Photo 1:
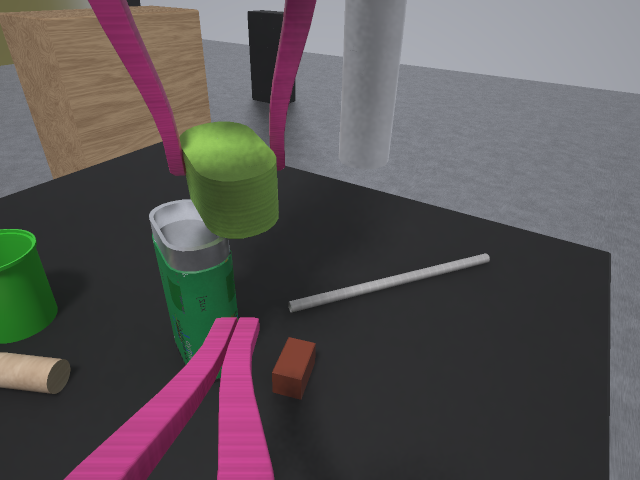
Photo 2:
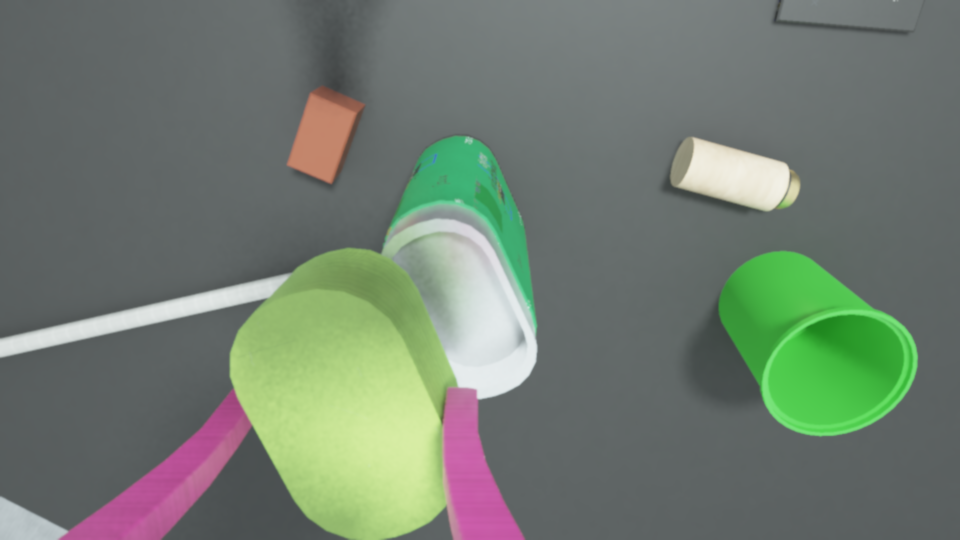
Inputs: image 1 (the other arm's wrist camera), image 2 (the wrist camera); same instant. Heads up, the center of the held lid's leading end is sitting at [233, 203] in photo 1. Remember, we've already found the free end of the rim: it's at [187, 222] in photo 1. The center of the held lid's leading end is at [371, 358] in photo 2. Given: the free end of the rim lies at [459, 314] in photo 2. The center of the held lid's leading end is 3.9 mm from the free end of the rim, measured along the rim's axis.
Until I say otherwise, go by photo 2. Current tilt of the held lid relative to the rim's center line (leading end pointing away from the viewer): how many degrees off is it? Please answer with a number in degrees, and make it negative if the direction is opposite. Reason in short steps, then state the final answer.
If it were straight, the held lid would be seen about 34° from end-on
It's seen about 26° from end-on
Its tail end leans 34 - 26 = 8° toward the viewer, so its leading end points away from the viewer
Answer: 8
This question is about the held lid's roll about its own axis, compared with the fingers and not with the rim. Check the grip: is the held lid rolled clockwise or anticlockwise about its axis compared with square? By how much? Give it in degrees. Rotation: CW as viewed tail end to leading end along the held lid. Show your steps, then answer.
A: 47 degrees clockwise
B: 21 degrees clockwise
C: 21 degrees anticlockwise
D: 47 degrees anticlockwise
Across its leading end, its midline runs from [306, 382] to [437, 334]
Square in the fingers, that would run from [299, 358] to [443, 358]
So it's rolled about 21° anticlockwise
Answer: C
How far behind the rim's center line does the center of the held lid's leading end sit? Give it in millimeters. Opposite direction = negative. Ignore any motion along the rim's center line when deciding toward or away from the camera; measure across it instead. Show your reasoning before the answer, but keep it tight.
Photo 2: leading end at [371, 358], rim at [459, 314]
Photo 1: leading end at [233, 203], rim at [187, 222]
Let g be the gap along the axis, d the offset away from photo 2's camera, and s the offset to the right in photo 2
s ≈ -18.6 mm
In photo 2 it looks 12.8 mm out along the axis: 0.48 g + 0.87 d + 0.11 s = 12.8
In photo 1 it looks 6.3 mm out along the axis: 0.87 g + 0.44 d + 0.2 s = 6.3
Solving: g = 4.0 mm, d = 14.9 mm
Answer: 14.9
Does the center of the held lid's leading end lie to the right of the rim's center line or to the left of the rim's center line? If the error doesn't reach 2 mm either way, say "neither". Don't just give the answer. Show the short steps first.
Leading end at [371, 358], rim at [459, 314]
Gap along the axis ≈ 3.9 mm
Pushed straight on, it lands at [374, 350]
Its miss has a component of 75.3 px to the left
Scale that way ≈ 4.06 px/mm
Offset = 75.3 / 4.06 = 18.5 mm
Answer: left
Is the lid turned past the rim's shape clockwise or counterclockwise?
clockwise
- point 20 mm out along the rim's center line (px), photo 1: [180, 184]
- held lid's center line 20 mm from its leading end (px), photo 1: [228, 168]
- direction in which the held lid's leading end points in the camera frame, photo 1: [-0.03, 0.76, 0.65]
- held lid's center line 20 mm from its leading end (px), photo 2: [356, 397]
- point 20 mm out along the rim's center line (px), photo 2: [454, 359]
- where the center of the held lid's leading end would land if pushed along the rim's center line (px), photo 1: [233, 210]
